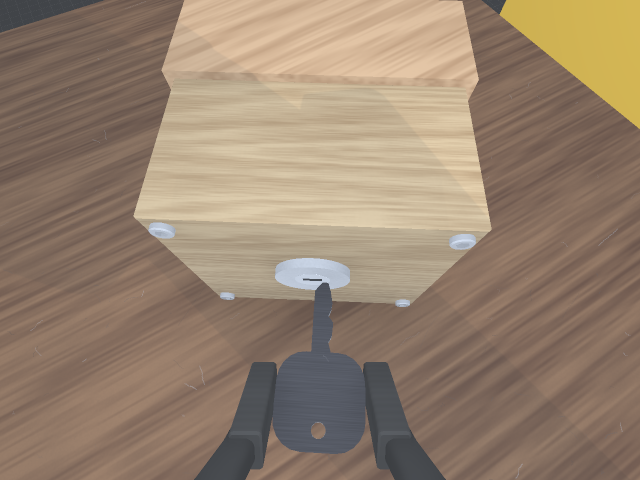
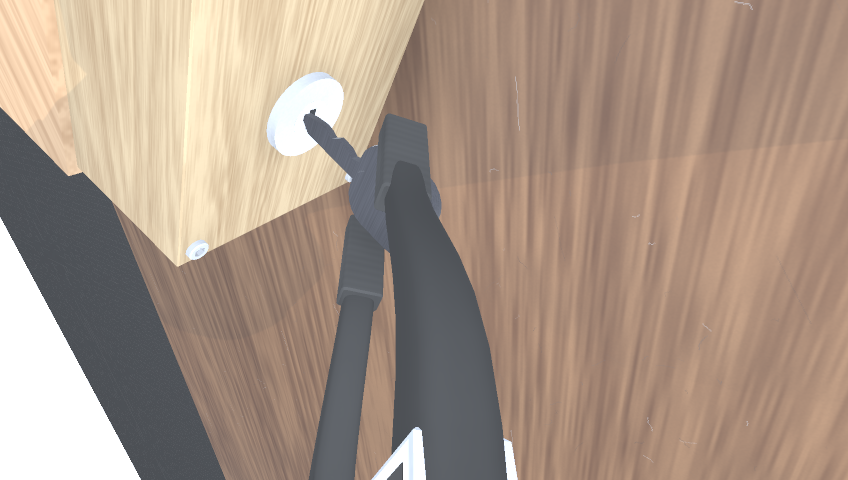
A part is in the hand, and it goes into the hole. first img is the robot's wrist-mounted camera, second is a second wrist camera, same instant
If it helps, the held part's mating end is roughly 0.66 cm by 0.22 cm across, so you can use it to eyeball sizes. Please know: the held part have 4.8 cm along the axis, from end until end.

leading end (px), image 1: (325, 283)
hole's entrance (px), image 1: (312, 279)
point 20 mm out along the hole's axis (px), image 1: (309, 337)
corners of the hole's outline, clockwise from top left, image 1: (302, 278), (322, 279), (322, 281), (302, 280)
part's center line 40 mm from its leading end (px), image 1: (318, 417)
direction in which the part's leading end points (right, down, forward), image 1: [0.05, -0.87, 0.50]
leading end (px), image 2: (307, 116)
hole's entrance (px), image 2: (310, 119)
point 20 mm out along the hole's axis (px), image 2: (359, 159)
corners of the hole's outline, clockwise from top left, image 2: (310, 110), (316, 108), (311, 127), (305, 129)
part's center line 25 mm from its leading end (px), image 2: (365, 175)
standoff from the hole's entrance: 3.1 mm
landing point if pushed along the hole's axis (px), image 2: (299, 110)
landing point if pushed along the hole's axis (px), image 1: (325, 275)

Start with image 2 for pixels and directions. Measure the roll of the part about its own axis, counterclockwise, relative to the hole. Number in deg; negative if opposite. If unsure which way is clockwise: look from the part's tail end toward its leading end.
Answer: 0

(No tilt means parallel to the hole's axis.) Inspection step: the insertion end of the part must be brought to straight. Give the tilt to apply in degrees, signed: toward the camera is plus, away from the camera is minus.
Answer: 4°

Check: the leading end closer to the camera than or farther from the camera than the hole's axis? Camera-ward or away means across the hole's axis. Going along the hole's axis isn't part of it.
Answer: closer

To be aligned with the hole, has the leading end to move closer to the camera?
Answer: no
